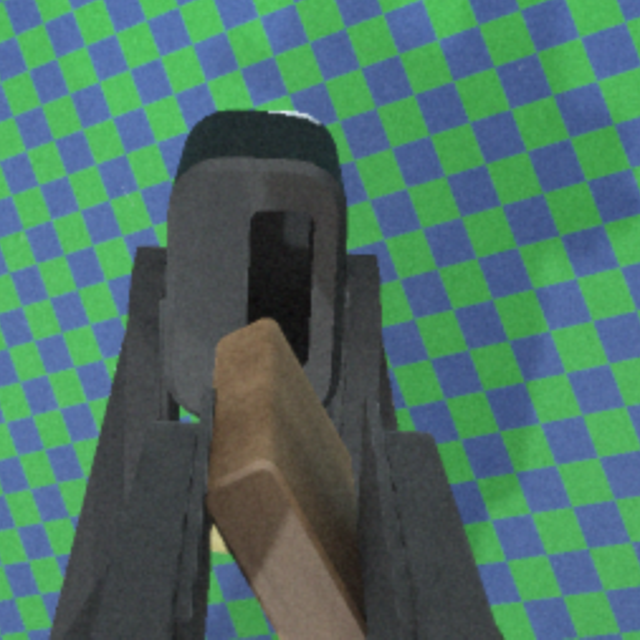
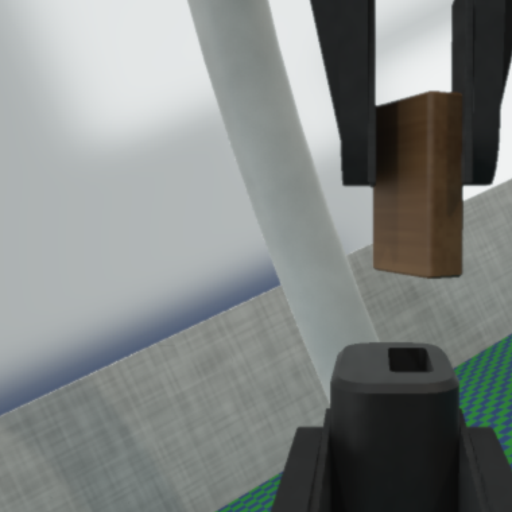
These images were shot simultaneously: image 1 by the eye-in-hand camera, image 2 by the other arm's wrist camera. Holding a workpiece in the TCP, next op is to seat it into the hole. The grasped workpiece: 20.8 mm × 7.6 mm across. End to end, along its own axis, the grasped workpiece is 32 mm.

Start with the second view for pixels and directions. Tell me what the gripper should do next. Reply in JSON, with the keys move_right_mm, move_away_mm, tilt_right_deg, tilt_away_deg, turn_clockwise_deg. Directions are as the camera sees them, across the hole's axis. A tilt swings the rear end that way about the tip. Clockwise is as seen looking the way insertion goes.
{"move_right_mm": -1.1, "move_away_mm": 6.4, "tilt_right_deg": 0, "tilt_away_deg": 0, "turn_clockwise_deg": 30}
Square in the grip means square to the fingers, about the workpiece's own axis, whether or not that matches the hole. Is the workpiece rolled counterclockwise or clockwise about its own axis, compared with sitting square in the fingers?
counterclockwise
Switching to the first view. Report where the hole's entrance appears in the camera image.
[279, 290]
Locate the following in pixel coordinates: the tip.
[284, 402]
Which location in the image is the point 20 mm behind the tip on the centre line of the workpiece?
[285, 498]
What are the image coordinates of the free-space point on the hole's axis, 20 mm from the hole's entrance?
[280, 359]
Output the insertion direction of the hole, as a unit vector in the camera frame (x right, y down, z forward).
[0.02, -0.18, 0.98]
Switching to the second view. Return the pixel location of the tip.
[415, 273]
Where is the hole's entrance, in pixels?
[409, 358]
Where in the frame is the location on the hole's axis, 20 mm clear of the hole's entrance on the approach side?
[409, 257]
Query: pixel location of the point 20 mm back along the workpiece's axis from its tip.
[415, 164]
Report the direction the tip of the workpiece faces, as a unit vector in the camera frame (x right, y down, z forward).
[0.00, 1.00, 0.05]
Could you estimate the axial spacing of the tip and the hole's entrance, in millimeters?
17.5
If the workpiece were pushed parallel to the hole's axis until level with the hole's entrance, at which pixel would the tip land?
[415, 366]
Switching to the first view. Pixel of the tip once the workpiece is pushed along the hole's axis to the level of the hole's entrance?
[283, 337]
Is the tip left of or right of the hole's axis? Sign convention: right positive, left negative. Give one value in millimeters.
0.4
